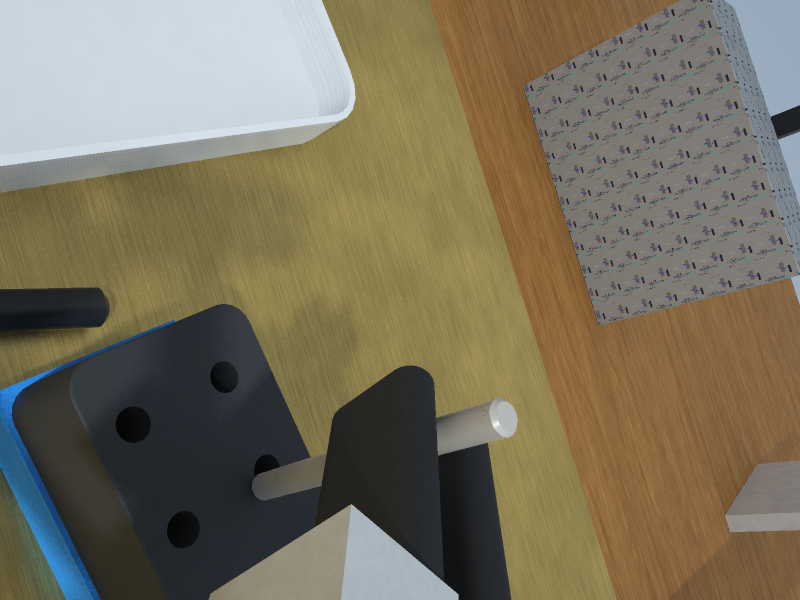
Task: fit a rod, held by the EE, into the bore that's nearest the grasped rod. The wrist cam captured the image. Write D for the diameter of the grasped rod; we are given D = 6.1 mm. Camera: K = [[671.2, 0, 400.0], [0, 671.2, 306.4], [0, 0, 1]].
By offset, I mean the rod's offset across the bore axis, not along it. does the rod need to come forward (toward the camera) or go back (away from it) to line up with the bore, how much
back, 2 mm
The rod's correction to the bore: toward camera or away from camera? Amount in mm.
Away from camera, 2 mm.
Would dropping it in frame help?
No
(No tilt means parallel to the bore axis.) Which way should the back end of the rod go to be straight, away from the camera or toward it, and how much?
Away from the camera, 6 degrees.
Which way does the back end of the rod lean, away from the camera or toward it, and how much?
Toward the camera, 6 degrees.
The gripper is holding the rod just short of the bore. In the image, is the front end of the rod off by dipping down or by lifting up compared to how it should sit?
down
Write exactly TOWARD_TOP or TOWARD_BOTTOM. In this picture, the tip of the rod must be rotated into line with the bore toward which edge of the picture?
TOWARD_TOP
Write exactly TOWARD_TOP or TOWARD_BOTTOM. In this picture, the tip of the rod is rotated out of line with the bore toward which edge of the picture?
TOWARD_BOTTOM
